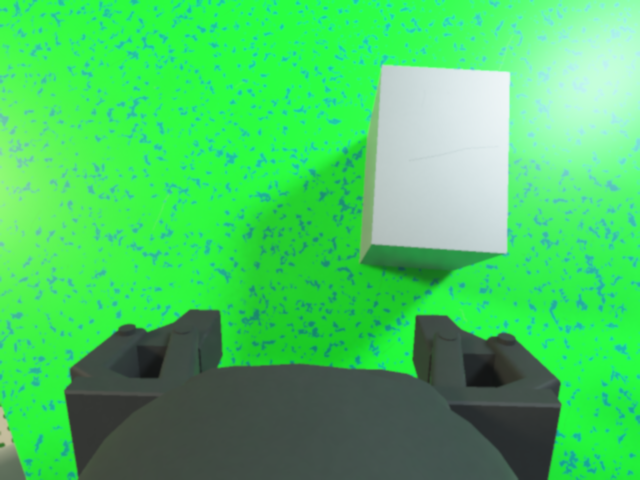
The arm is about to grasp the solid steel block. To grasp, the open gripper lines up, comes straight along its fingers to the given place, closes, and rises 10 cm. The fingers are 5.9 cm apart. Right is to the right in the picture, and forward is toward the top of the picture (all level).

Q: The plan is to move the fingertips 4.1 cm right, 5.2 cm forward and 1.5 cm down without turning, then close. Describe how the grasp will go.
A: It's held firmly, and lifts cleanly.

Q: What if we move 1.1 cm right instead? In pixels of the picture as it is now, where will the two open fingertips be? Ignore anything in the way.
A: [258, 333] and [451, 338]

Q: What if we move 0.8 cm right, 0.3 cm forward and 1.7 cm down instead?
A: [255, 322] and [428, 326]

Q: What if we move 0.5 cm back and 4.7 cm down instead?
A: [247, 339] and [393, 343]

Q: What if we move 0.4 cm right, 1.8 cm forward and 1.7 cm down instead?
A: [244, 278] and [414, 282]

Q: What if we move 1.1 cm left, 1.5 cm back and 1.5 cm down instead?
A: [198, 377] and [374, 382]

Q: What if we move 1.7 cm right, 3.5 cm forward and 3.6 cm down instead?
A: [287, 237] and [437, 240]

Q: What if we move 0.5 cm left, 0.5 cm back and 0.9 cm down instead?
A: [211, 348] and [392, 352]

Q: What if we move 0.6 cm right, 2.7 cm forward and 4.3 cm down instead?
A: [262, 262] and [407, 265]
